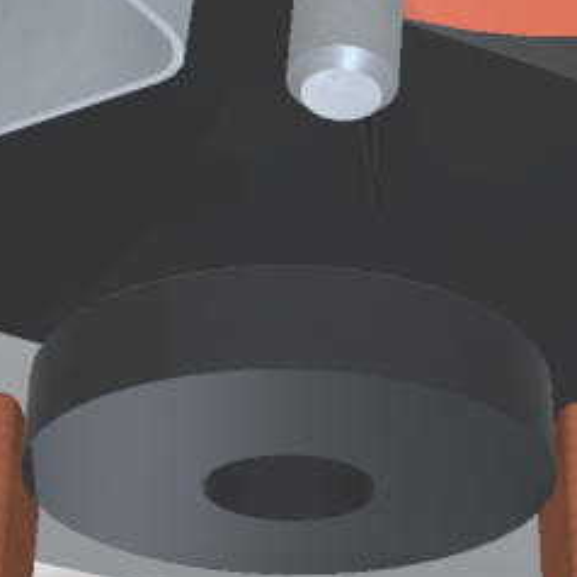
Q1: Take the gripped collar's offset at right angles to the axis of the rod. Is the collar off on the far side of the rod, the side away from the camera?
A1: No

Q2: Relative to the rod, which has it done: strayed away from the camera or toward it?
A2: toward

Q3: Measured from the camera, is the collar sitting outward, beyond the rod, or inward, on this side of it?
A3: Inward

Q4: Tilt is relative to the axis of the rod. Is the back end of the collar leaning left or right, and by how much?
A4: Right, 4°

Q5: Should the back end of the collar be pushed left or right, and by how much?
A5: Left, 4°

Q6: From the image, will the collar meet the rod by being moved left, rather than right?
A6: No

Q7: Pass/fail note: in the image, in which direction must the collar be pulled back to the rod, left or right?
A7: Right

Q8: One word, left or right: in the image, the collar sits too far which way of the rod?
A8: left
